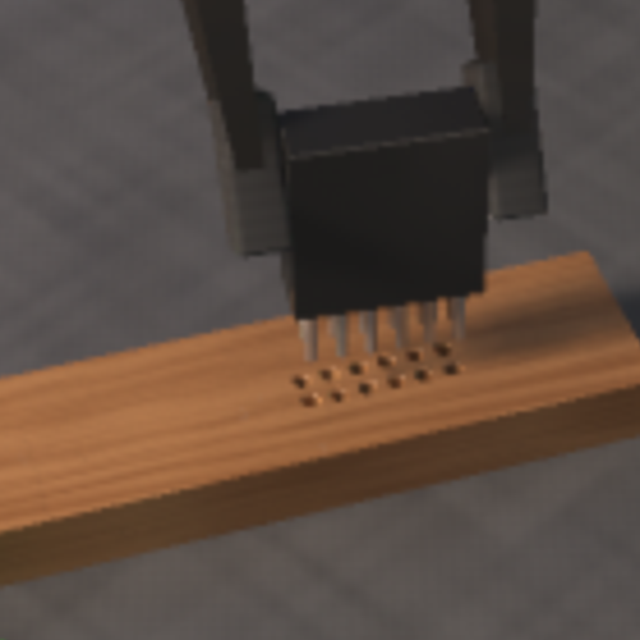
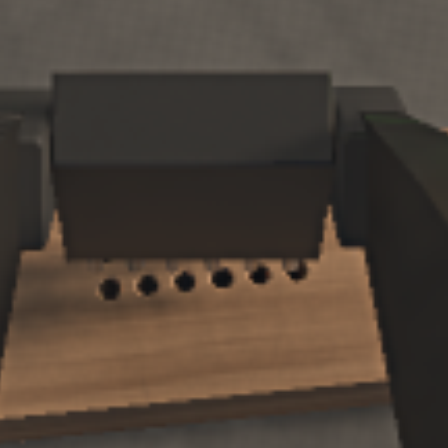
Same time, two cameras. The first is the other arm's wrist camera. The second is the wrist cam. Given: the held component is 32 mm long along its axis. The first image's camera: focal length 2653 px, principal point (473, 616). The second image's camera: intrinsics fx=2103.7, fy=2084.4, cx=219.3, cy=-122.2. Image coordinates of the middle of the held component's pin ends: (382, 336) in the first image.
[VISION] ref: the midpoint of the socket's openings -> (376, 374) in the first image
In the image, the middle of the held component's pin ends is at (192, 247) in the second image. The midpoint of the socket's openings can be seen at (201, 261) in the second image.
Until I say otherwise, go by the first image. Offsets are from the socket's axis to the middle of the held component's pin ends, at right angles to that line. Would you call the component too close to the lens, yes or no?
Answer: No
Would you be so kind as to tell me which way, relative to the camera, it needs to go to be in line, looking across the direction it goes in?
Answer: Toward the camera
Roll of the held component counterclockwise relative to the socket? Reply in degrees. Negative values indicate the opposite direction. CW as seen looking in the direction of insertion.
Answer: -5
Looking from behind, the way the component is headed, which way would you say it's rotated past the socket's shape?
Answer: Clockwise.
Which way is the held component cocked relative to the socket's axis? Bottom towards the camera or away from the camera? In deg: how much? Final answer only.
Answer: 0 degrees
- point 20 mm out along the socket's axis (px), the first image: (376, 247)
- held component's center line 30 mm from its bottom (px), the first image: (382, 135)
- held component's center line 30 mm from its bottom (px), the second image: (192, 127)
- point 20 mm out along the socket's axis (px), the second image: (201, 189)
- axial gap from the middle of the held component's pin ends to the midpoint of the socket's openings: 5.6 mm
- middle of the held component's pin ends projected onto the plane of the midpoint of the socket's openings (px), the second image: (192, 266)
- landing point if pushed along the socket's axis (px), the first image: (382, 371)
